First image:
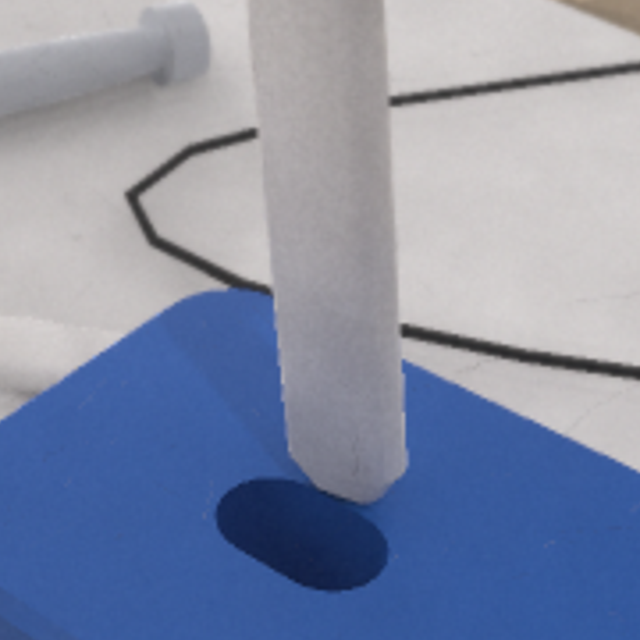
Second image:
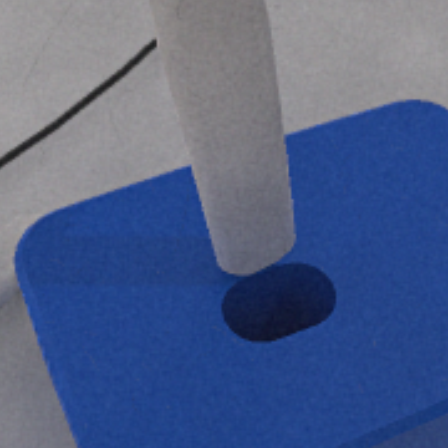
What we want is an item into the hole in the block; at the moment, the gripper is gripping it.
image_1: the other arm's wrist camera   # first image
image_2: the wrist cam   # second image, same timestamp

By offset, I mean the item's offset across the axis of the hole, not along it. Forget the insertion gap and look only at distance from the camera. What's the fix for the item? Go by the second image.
Move it toward the camera.
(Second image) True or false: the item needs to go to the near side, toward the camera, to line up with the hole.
True
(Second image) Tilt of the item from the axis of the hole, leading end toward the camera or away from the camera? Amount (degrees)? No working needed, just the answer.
Away, 5.4°
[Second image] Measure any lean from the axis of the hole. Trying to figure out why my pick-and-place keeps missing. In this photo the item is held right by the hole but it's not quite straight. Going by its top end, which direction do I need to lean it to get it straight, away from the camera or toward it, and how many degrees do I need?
Away from the camera, 5.4°
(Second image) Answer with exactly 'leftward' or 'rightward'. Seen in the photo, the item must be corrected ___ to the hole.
rightward
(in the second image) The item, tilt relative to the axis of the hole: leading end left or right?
Right
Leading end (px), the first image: (348, 485)
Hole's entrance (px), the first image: (300, 532)
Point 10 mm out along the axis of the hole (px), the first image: (307, 463)
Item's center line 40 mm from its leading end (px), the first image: (324, 157)
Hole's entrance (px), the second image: (279, 301)
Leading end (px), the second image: (258, 258)
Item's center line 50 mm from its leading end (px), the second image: (219, 58)
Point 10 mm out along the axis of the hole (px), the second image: (284, 268)
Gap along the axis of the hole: 0.9 mm
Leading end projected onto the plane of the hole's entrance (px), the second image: (258, 261)
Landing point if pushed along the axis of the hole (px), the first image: (348, 491)
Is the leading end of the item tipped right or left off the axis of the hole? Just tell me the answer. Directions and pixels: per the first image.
Right
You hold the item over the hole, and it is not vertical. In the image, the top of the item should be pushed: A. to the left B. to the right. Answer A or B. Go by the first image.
B
